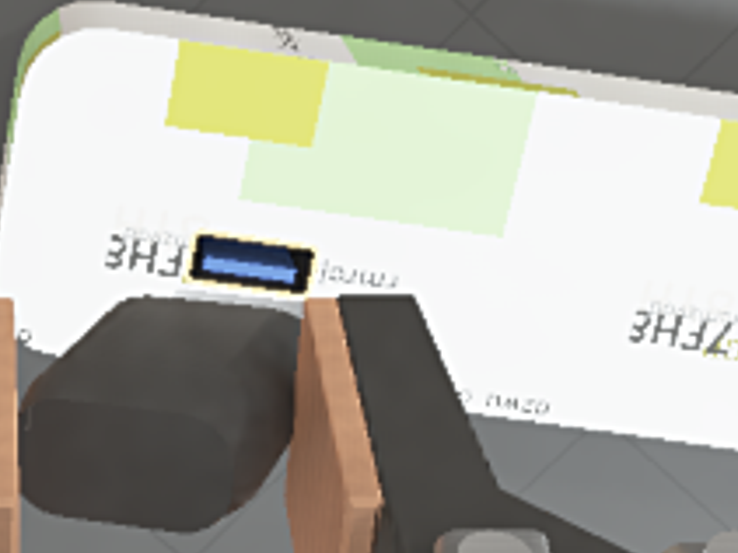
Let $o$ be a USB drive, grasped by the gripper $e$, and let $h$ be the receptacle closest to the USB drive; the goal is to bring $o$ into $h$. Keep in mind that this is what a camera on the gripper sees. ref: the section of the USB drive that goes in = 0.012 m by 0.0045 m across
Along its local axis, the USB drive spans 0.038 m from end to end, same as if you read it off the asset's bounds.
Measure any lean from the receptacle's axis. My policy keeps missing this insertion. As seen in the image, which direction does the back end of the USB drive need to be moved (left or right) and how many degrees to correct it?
Right, 17 degrees
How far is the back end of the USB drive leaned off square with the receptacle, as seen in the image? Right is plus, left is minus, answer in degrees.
-17°
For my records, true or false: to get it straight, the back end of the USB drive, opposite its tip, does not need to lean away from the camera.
False
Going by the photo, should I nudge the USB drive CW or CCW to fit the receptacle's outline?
Nudge it 8° CW.
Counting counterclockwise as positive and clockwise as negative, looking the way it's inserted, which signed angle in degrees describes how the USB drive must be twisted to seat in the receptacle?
-8°
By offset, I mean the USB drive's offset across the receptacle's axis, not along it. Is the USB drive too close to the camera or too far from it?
Too close
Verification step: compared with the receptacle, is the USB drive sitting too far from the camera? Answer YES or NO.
NO
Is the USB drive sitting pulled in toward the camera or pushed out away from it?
Pulled in toward the camera, 11.1 mm.
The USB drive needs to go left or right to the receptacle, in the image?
Right
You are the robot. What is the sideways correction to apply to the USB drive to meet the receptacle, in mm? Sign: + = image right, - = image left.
+2.4 mm
